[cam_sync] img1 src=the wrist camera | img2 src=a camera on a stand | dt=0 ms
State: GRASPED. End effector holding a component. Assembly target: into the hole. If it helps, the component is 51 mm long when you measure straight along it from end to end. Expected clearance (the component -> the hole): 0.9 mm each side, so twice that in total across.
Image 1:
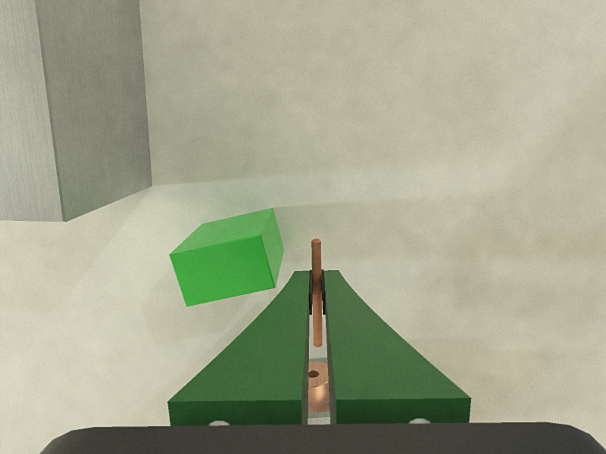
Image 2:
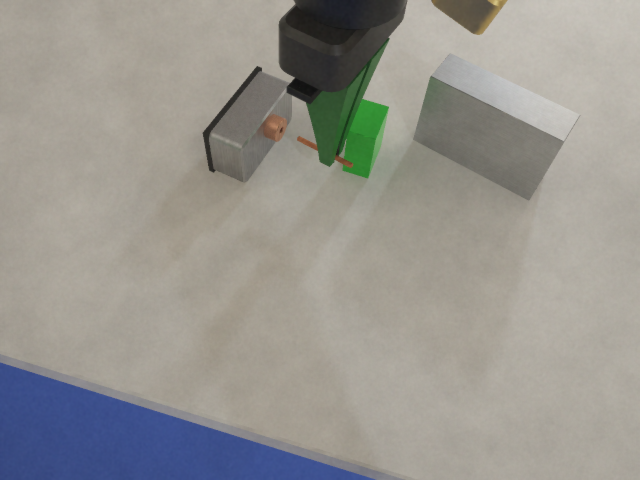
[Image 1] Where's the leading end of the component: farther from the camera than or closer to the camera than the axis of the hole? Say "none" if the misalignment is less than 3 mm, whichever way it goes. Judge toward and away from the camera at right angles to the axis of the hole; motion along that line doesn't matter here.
closer

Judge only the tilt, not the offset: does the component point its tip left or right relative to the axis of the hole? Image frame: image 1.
left

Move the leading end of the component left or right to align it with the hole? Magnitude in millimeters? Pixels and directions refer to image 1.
left, 3.8 mm

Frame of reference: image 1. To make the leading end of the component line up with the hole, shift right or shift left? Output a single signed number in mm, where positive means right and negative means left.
-3.8

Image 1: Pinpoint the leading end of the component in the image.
(317, 345)

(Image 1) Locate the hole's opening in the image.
(313, 373)

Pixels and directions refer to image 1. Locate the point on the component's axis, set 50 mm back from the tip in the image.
(316, 241)

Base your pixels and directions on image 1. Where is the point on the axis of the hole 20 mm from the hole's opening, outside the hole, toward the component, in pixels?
(308, 336)

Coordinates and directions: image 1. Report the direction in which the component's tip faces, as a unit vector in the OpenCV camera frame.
[0.02, 0.97, 0.24]

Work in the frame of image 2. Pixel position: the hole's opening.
(281, 130)

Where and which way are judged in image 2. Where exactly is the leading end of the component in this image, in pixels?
(297, 138)

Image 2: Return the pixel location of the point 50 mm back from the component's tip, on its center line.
(351, 165)

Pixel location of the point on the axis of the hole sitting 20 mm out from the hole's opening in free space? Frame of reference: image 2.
(303, 139)

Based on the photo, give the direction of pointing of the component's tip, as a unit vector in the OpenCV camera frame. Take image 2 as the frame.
[-0.85, -0.47, 0.23]

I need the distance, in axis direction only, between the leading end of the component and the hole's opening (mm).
17.2 mm

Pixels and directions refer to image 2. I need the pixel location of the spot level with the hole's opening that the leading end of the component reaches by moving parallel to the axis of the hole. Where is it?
(279, 130)

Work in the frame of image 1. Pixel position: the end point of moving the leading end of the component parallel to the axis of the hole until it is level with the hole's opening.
(321, 378)

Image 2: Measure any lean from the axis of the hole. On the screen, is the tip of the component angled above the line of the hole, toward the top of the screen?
Yes

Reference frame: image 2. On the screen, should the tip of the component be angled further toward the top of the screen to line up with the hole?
No
